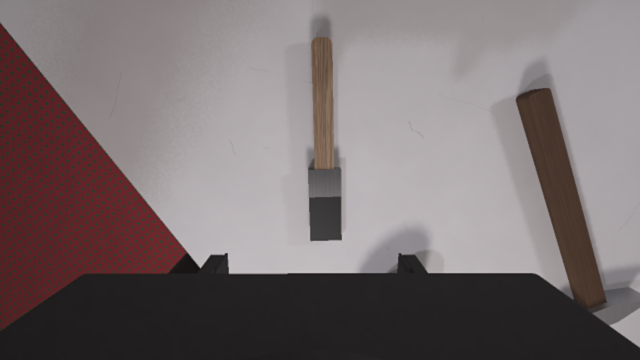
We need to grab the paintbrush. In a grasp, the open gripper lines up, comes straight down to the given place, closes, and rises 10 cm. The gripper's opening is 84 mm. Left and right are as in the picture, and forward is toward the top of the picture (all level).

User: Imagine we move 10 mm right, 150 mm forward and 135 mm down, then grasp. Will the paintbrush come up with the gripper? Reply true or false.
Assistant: false
